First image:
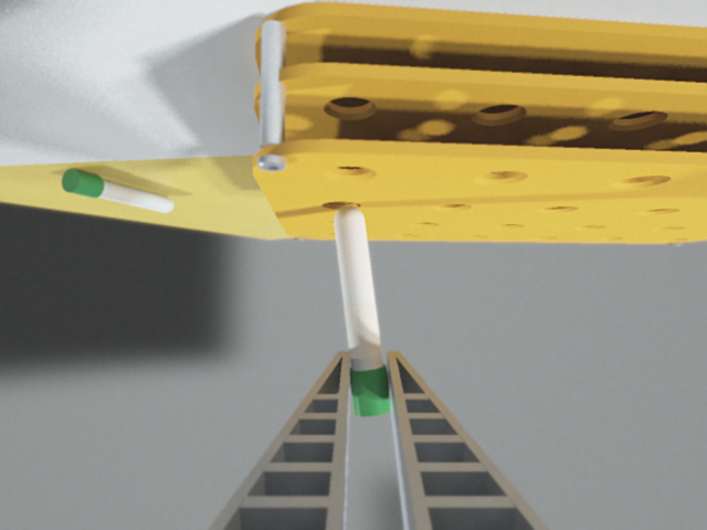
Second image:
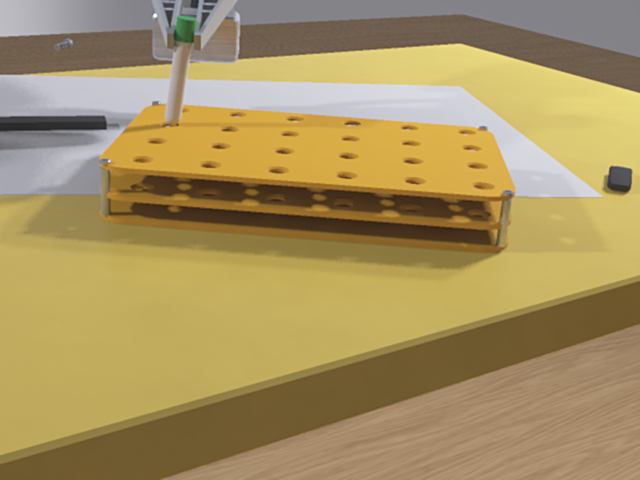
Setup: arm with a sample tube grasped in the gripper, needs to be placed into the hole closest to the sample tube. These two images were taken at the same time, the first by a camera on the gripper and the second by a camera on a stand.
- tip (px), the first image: [347, 206]
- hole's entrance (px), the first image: [341, 205]
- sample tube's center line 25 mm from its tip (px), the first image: [357, 285]
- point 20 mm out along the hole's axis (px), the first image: [341, 269]
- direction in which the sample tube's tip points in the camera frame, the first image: [-0.12, -0.99, 0.08]
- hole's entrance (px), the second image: [168, 124]
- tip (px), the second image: [172, 124]
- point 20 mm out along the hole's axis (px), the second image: [168, 91]
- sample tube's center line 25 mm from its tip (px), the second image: [177, 83]
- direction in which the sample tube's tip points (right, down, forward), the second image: [-0.19, 0.92, 0.35]
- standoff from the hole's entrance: 0.3 mm
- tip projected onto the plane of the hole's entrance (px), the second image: [172, 124]
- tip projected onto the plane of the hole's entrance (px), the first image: [347, 205]
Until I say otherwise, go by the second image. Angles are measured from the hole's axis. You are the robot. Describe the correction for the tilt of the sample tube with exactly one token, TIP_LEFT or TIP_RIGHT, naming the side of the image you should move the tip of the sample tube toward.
TIP_RIGHT
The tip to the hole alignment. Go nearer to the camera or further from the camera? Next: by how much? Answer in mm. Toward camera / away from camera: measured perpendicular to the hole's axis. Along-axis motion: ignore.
0.0 mm
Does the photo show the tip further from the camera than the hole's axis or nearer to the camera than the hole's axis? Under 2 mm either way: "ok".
ok
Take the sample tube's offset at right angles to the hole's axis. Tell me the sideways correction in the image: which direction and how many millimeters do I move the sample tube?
Left, 1.9 mm
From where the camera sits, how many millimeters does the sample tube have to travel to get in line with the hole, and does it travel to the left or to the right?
1.9 mm, to the left
